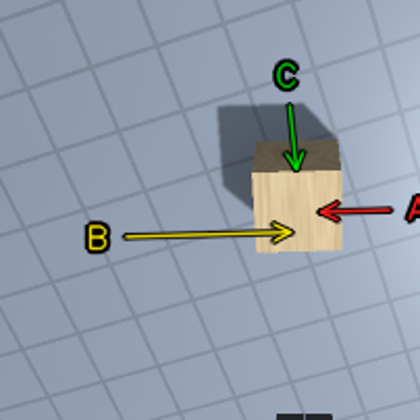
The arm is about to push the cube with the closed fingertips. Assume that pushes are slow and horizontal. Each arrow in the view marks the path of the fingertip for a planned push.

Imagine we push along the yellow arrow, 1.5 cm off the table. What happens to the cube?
It slides, and turns counterclockwise by about 30° (seen from above).
